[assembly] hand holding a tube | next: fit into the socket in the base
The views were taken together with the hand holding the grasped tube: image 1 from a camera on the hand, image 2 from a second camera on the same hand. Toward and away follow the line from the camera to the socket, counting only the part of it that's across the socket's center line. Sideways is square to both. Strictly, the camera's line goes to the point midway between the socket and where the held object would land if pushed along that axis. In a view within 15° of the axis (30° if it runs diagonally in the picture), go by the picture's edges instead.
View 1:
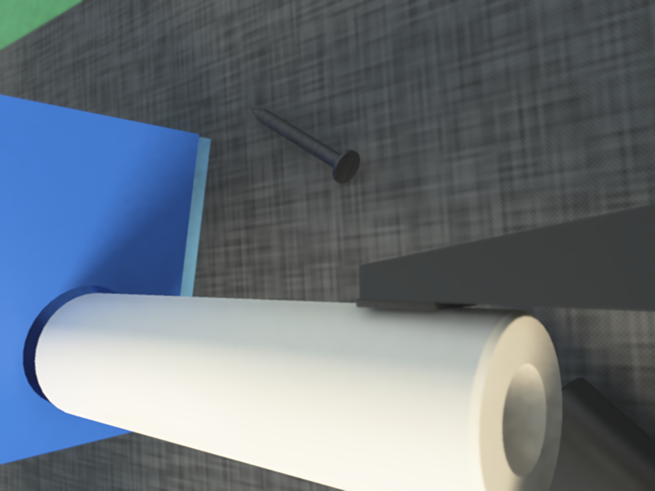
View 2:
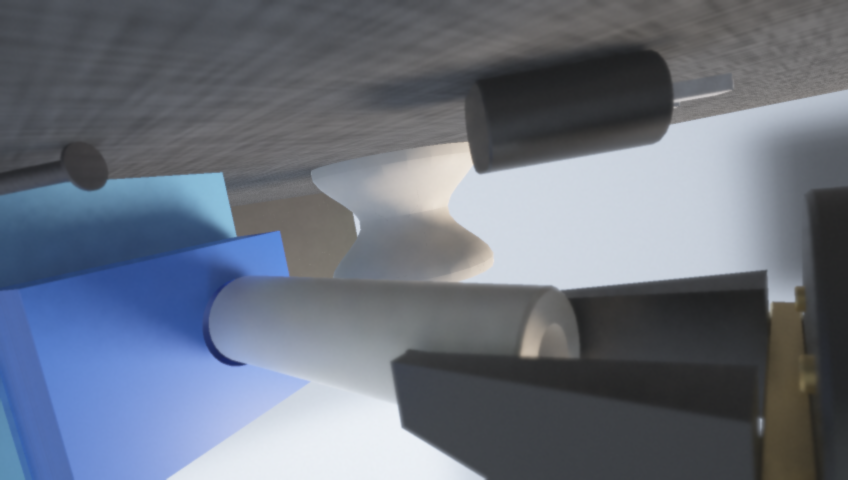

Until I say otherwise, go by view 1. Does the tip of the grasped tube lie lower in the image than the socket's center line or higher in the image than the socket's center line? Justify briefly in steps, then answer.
Tip at (95, 353), socket at (83, 345)
Gap along the axis ≈ 4.6 mm
Pushed straight in, it lands at (86, 349)
Its miss has a component of 2.5 px down in the image
Scale that way ≈ 3.53 px/mm
Offset = 2.5 / 3.53 = 0.7 mm
Answer: lower
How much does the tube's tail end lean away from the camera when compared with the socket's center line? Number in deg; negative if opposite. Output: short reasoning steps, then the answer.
Tip at (95, 353)
50 mm back along its center line: (205, 370)
If it were straight, that would be at (207, 407)
The difference has a component of 15.4 px toward the camera
At about 2.87 px/mm, that's 15.4 / 2.87 = 5.4 mm
Its tail end leans asin(5.4 / 50) = 6° that way, so its tip points away from the camera
Answer: -6
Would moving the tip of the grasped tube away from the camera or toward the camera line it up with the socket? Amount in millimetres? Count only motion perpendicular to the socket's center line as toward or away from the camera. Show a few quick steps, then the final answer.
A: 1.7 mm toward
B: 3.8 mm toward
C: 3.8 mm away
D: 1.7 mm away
View 1: tip at (95, 353), socket at (83, 345)
View 2: tip at (251, 317), socket at (241, 321)
Let g be the gap along the axis, d the offset away from view 1's camera, and s the offset downward in view 1
s ≈ 0.7 mm
In view 1 it looks 4.0 mm out along the axis: 0.57 g + 0.82 d = 4.0
In view 2 it looks -1.6 mm across the axis (down is positive): -0.99 d + 0.15 s = -1.6
Solving: g = 4.5 mm, d = 1.7 mm
Answer: A
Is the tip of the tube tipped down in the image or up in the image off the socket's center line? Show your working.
Tip at (95, 353)
50 mm back along its center line: (205, 370)
If it were straight, that would be at (207, 407)
The difference has a component of 31.9 px up in the image
At about 4.26 px/mm, that's 31.9 / 4.26 = 7.5 mm
Its tail end leans asin(7.5 / 50) = 9° that way, so its tip points down in the image
Answer: down
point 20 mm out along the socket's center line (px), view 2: (275, 321)
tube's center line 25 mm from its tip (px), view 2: (286, 323)
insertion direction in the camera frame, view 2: [-0.87, 0.09, 0.49]
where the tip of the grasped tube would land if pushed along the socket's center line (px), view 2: (244, 318)
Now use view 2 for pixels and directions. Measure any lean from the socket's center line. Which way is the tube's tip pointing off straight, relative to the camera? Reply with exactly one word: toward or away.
away
